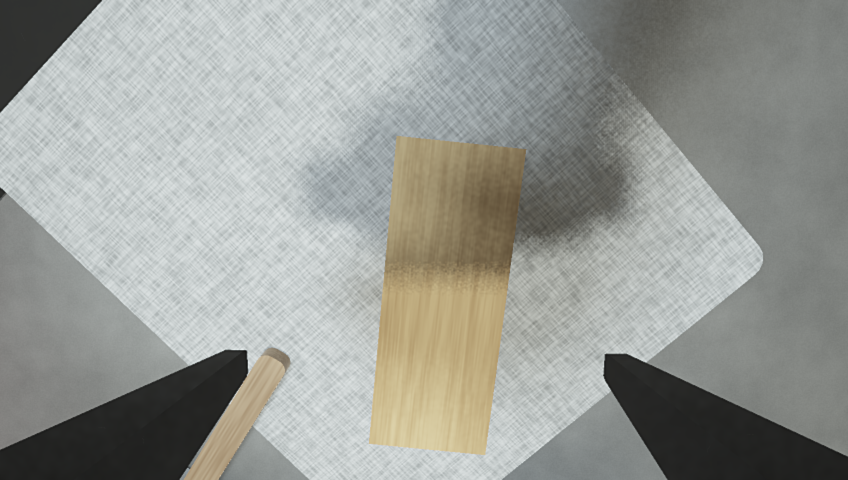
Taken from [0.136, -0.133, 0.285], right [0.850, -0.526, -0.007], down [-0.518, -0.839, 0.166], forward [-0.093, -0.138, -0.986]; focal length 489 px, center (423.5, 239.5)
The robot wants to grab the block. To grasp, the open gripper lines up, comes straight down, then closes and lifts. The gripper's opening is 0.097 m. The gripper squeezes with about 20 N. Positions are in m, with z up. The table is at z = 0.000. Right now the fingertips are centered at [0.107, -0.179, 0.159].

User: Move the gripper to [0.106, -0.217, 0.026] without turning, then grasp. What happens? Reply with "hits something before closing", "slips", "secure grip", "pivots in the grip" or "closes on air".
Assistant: secure grip

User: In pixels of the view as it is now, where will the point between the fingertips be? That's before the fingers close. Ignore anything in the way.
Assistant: [460, 318]

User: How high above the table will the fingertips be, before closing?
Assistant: 0.026 m

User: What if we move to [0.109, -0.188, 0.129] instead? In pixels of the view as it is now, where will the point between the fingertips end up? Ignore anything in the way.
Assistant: [443, 344]

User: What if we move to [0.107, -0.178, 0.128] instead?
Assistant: [423, 321]

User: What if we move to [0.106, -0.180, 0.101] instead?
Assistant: [425, 304]

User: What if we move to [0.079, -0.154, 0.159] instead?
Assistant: [287, 338]

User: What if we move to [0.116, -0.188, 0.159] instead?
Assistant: [469, 372]

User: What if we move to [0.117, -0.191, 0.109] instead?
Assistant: [464, 321]

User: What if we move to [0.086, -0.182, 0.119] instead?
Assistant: [379, 351]
